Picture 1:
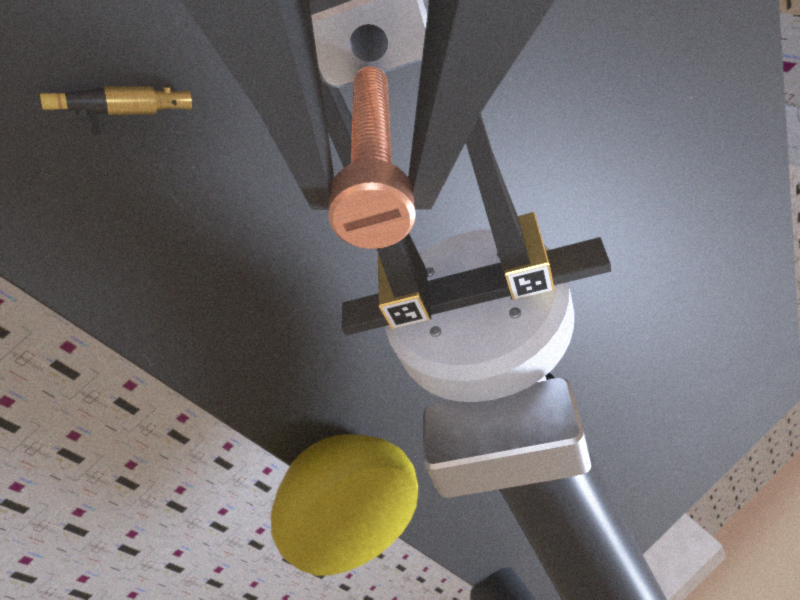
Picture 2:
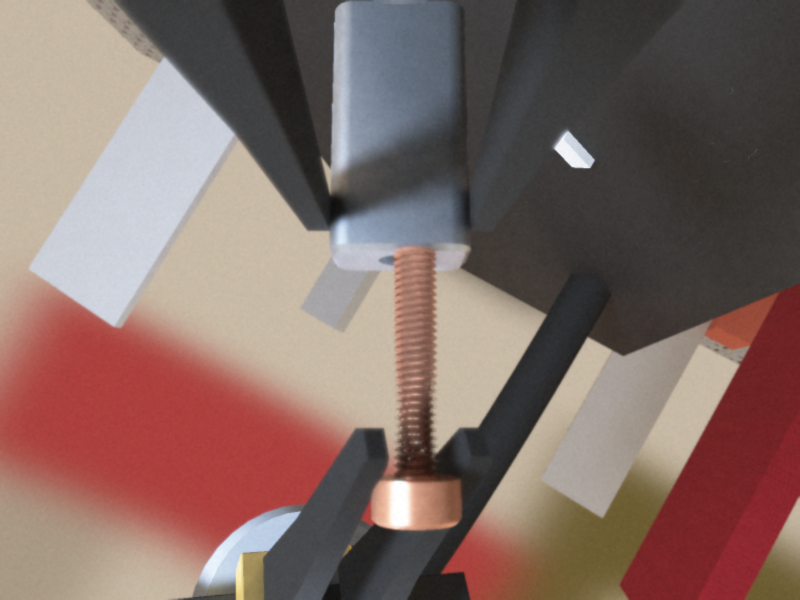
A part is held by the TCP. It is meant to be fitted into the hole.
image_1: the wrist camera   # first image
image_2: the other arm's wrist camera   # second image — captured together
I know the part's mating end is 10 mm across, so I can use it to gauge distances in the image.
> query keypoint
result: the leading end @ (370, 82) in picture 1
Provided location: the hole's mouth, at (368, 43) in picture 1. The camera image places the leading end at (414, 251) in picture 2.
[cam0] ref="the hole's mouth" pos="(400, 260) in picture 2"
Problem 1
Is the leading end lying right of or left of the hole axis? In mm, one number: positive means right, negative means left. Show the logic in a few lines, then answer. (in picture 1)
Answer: Leading end at (370, 82), hole at (368, 43)
Gap along the axis ≈ 0.7 mm
Pushed straight in, it lands at (370, 80)
Its miss has a component of 1.2 px right
Scale that way ≈ 3.6 px/mm
Offset = 1.2 / 3.6 = 0.3 mm
Answer: +0.3
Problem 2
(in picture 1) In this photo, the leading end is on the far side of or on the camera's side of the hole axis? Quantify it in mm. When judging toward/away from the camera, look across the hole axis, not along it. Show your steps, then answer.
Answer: Picture 1: leading end at (370, 82), hole at (368, 43)
Picture 2: leading end at (414, 251), hole at (400, 260)
Let g be the gap along the axis, d the offset away from picture 1's camera, and s the offset to the right in picture 1
s ≈ 0.3 mm
In picture 1 it looks 10.1 mm out along the axis: 0.43 g + 0.9 d = 10.1
In picture 2 it looks -2.0 mm out along the axis: 0.97 g - 0.25 d - 0.09 s = -2.0
Solving: g = 0.8 mm, d = 10.9 mm
Answer: far side, 10.9 mm
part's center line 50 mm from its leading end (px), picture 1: (371, 194)
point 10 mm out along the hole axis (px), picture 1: (369, 61)
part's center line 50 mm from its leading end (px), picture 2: (416, 477)
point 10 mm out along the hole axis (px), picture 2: (400, 300)
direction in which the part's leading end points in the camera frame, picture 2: [0.00, -0.98, 0.20]
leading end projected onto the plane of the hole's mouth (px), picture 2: (414, 248)
